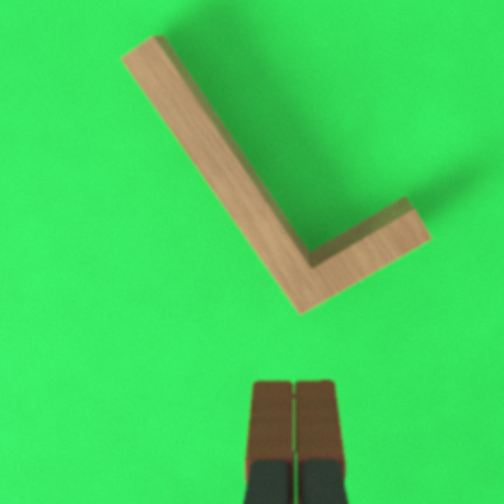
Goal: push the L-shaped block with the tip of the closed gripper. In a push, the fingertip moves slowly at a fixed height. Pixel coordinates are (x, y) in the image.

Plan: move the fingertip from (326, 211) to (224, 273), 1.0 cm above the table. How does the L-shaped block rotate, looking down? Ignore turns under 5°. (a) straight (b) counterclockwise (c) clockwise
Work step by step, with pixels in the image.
In the image, it goes mostly left.
The center of mass is at (272, 198).
The push's line passes below the center of mass.
Pushing left, below the center of mass, turns it clockwise.
Answer: c
